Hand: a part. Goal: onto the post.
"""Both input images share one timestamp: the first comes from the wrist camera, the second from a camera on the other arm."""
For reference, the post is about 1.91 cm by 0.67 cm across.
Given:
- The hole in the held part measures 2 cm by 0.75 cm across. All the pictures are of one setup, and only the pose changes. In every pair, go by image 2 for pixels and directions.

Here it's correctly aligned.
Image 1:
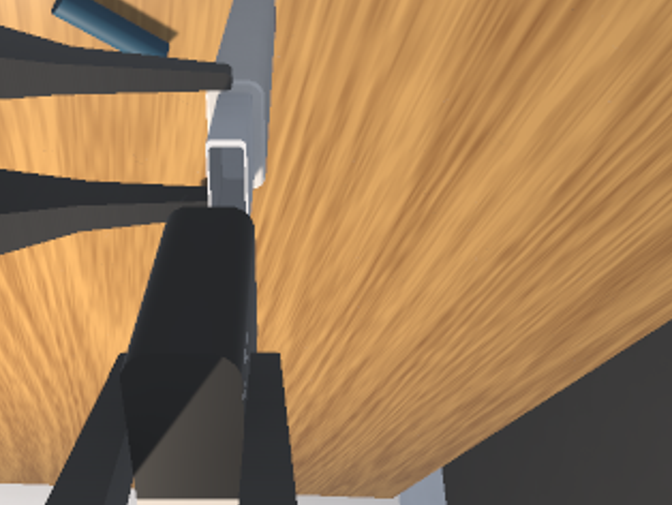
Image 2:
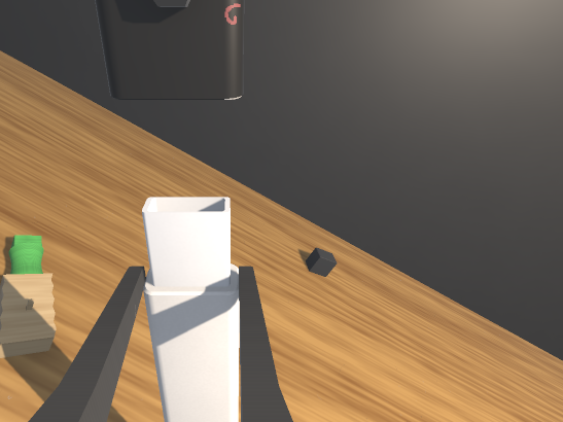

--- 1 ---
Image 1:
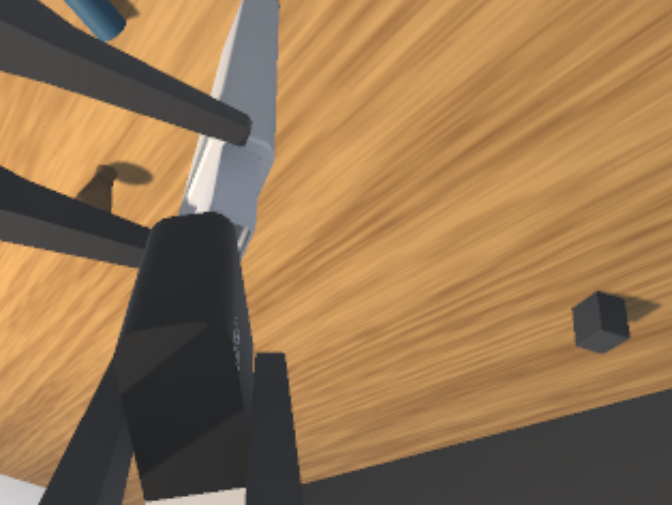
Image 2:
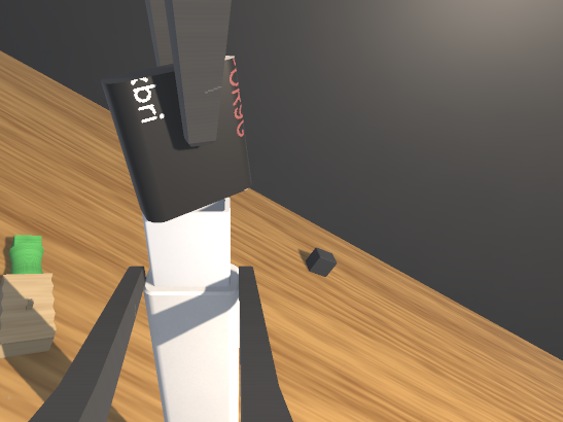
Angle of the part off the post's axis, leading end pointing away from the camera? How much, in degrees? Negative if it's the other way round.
-2

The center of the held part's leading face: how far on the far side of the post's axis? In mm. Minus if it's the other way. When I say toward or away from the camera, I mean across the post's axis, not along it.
-0.5

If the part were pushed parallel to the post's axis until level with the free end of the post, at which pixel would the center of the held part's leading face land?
(197, 204)

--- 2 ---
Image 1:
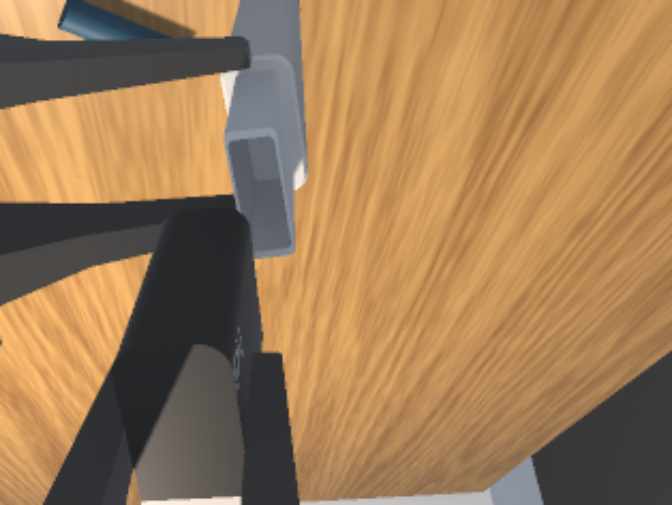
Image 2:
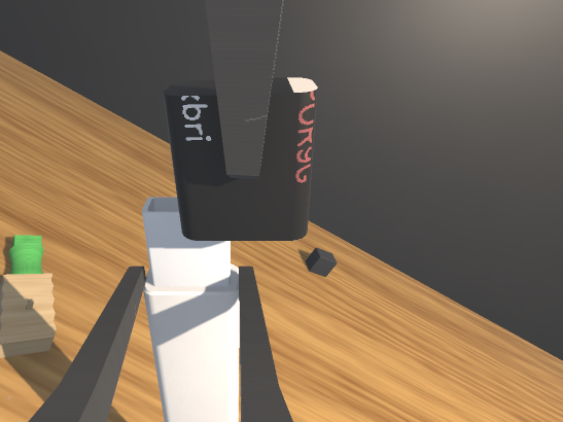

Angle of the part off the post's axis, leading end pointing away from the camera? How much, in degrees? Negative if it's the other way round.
0

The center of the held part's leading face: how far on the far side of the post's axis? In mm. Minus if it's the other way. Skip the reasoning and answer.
-9.2

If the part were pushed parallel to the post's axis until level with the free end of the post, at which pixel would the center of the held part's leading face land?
(244, 226)

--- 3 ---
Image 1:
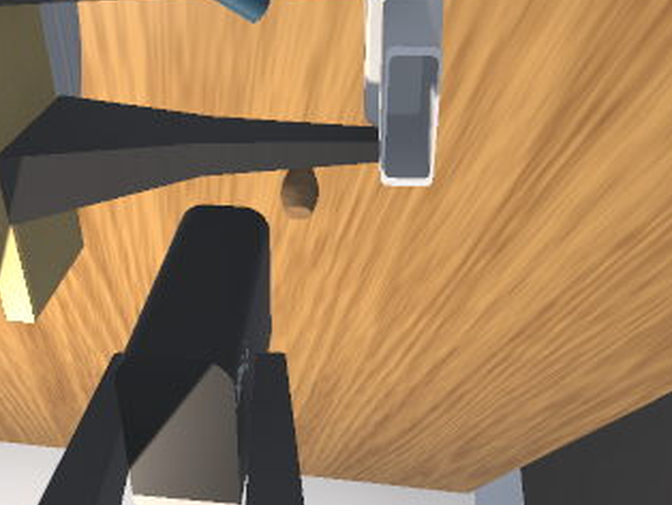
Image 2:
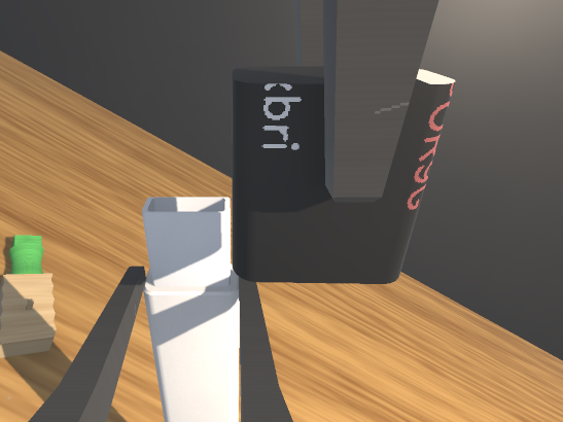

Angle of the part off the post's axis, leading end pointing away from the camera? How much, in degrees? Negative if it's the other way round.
0

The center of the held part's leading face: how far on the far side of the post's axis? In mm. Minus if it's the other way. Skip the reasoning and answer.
-23.2

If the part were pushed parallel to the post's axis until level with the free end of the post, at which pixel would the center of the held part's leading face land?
(308, 281)

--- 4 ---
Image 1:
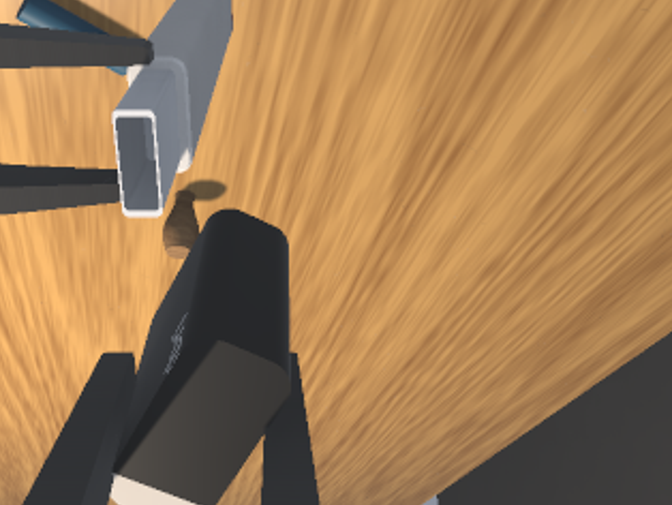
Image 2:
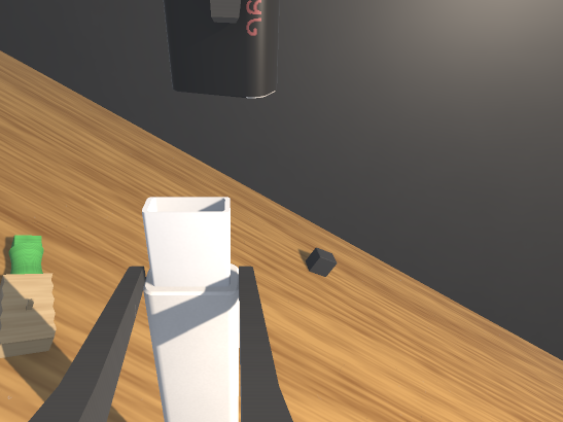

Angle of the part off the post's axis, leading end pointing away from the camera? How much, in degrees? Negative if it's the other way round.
-1

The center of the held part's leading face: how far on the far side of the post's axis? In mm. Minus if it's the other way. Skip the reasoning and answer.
14.0

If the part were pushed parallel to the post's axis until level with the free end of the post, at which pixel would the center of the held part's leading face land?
(224, 175)

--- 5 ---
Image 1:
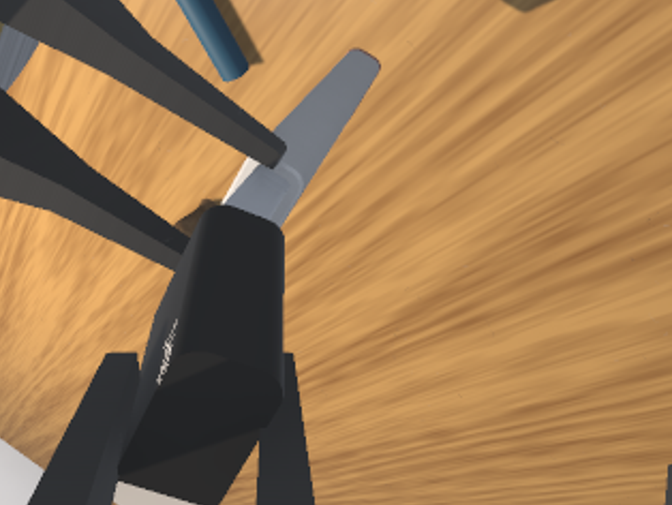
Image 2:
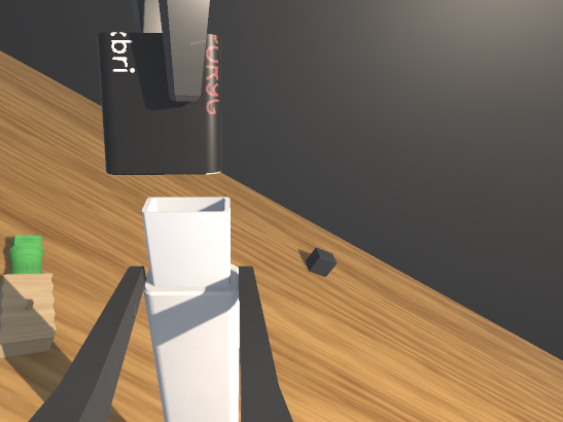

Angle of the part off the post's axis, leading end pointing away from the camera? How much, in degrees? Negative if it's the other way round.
-16

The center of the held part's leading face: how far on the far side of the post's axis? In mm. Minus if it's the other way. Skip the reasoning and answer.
3.1

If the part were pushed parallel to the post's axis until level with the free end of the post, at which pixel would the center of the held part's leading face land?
(169, 199)
